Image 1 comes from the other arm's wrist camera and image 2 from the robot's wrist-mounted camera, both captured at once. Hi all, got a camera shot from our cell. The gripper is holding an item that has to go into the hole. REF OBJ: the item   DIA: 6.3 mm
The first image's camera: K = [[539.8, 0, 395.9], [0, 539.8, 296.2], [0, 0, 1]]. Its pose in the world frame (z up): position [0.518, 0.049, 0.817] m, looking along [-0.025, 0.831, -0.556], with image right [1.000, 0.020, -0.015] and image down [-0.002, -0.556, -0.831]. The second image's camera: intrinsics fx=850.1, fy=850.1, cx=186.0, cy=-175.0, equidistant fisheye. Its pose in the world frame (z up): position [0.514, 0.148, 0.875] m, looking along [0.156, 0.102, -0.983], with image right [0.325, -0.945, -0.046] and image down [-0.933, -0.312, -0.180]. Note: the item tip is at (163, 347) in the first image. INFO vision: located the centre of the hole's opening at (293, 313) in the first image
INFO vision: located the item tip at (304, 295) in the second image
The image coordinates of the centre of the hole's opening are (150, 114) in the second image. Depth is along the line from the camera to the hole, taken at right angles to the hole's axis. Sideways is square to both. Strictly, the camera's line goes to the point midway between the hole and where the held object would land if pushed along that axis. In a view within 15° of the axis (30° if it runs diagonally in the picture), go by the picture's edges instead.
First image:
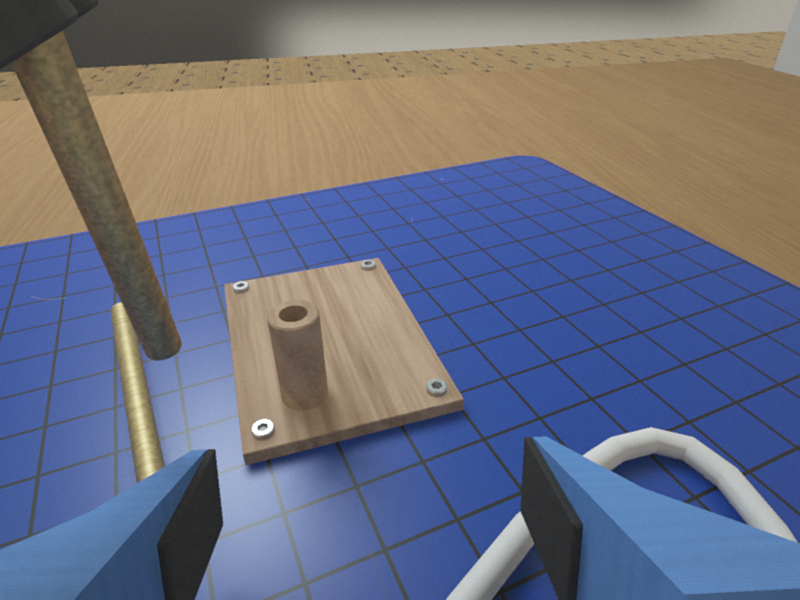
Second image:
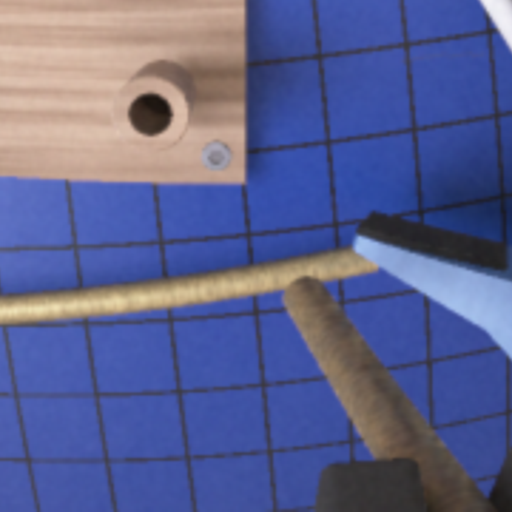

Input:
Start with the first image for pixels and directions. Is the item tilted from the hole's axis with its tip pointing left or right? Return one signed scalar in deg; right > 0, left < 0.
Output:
2
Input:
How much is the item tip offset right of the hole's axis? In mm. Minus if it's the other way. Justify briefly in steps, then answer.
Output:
Tip at (163, 347), hole at (293, 313)
Gap along the axis ≈ 13.9 mm
Pushed straight in, it lands at (182, 403)
Its miss has a component of 126.7 px left
Scale that way ≈ 4.85 px/mm
Offset = 126.7 / 4.85 = 26.1 mm
Answer: -26.1
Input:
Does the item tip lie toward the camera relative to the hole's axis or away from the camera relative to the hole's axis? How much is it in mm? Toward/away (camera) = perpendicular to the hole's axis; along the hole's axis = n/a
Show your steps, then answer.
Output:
Tip at (163, 347), hole at (293, 313)
Gap along the axis ≈ 13.9 mm
Pushed straight in, it lands at (182, 403)
Its miss has a component of 61.6 px toward the camera
Scale that way ≈ 2.85 px/mm
Offset = 61.6 / 2.85 = 21.6 mm
Answer: toward, 21.6 mm
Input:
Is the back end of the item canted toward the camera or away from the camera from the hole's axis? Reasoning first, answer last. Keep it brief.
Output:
If it were straight, the item would be seen about 55° from end-on
It's seen about 47° from end-on
Its back end leans 55 - 47 = 8° toward the camera, so its tip points away from the camera
Answer: toward
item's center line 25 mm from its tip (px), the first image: (115, 232)
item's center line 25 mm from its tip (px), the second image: (355, 372)
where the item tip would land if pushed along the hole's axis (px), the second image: (297, 265)
